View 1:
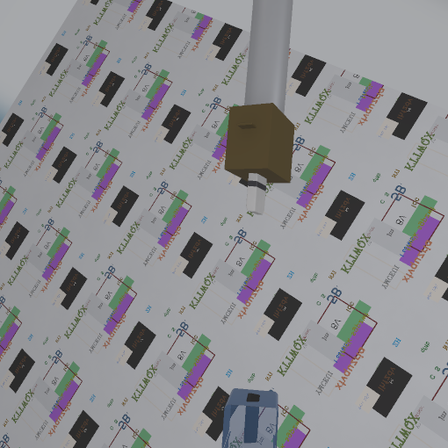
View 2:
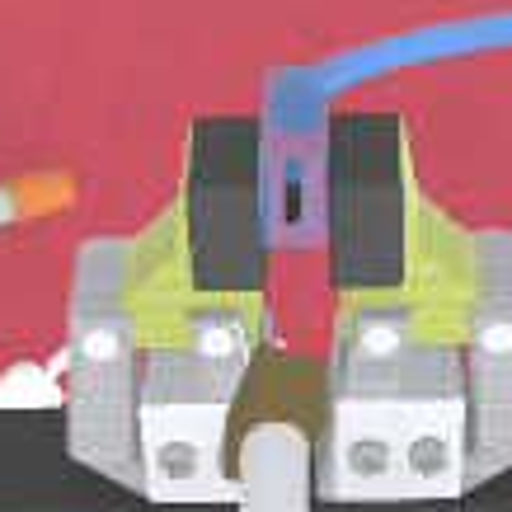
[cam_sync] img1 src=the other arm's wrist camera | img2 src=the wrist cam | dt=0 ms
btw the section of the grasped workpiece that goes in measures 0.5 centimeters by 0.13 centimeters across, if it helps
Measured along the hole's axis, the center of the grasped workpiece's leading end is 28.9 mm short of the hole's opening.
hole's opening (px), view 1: (253, 397)
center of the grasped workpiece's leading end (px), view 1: (255, 212)
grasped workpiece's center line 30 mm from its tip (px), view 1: (270, 32)
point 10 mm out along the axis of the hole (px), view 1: (257, 332)
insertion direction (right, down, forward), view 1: [-0.07, 0.99, -0.12]
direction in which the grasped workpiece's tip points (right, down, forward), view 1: [-0.08, 0.99, -0.07]
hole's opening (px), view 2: (293, 202)
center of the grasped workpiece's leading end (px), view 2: (275, 356)
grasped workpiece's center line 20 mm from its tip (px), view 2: (274, 477)
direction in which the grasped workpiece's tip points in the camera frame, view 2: [0.00, -0.72, 0.69]
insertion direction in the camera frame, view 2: [0.02, -0.69, 0.72]
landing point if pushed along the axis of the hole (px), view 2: (280, 218)
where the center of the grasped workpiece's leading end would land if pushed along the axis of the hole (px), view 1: (243, 400)
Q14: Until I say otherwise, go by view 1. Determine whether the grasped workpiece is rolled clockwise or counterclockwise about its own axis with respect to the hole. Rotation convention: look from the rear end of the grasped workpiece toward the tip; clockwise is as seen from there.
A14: clockwise
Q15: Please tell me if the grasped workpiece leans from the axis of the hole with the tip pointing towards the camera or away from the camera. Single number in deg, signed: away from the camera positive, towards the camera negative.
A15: +2
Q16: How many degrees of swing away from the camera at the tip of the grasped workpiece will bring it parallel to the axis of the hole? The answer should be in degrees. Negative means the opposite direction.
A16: -2
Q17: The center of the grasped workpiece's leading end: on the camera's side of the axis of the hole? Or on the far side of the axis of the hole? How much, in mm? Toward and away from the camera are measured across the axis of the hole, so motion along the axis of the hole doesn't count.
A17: camera's side, 1.9 mm
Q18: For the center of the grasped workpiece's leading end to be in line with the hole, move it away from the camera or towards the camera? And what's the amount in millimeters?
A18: away, 1.9 mm
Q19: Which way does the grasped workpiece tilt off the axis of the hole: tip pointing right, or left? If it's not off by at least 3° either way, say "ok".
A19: ok
